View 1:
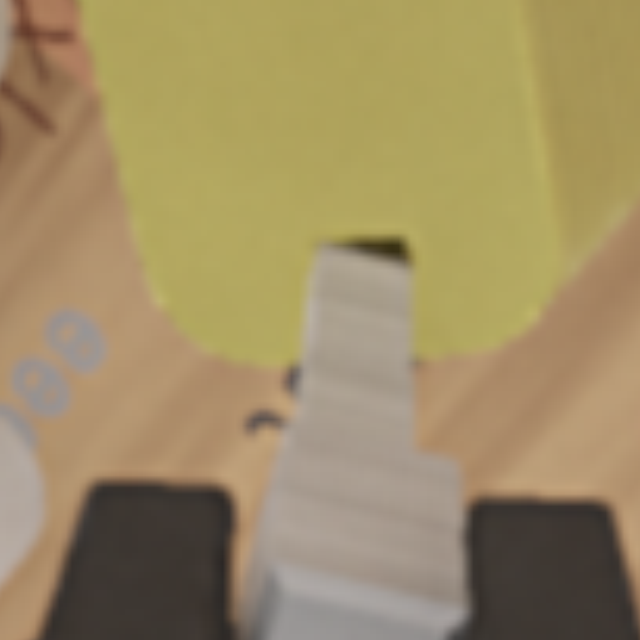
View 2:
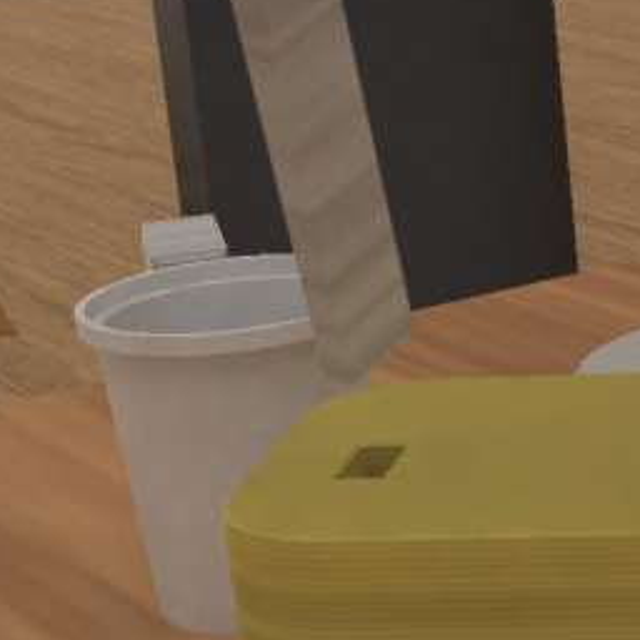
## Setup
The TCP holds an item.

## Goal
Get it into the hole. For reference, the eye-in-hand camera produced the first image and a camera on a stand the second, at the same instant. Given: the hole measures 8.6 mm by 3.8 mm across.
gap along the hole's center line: 9.3 mm
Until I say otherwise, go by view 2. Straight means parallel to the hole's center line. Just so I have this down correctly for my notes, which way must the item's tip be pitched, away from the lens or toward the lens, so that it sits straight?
Toward
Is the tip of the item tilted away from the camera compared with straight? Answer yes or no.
yes
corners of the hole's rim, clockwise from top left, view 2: [361, 442], [407, 441], [380, 476], [332, 477]
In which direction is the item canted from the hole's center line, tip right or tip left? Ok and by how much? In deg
right, 5 degrees
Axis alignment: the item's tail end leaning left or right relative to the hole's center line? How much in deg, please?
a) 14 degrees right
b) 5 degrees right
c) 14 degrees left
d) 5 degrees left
d
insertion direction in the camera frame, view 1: [0.36, -0.45, 0.82]
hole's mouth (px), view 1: [364, 261]
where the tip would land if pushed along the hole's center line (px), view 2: [384, 474]
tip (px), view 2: [371, 356]
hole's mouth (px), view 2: [370, 459]
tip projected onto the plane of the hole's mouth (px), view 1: [399, 234]
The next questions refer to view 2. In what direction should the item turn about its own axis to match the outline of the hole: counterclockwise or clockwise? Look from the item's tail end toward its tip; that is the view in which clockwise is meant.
counterclockwise
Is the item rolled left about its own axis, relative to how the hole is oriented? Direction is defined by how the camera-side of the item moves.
yes
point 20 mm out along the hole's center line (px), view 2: [340, 204]
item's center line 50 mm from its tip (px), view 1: [351, 483]
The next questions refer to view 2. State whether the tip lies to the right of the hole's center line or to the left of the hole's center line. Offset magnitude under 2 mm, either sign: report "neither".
neither
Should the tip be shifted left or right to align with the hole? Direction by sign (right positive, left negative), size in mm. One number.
-0.9
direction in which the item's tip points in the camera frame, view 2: [0.11, 0.75, 0.65]
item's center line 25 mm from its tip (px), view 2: [303, 70]
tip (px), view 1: [360, 269]
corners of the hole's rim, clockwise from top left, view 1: [315, 244], [406, 236], [414, 278], [323, 285]
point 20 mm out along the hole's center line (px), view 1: [273, 341]
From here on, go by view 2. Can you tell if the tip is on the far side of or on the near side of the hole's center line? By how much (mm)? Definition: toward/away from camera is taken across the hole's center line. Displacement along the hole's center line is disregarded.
near side, 4.2 mm
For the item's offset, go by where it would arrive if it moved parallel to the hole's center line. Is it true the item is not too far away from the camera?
Yes
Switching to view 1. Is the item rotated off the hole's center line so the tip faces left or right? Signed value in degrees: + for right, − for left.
-21
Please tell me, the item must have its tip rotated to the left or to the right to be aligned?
To the right.
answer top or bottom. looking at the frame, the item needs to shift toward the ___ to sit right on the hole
bottom
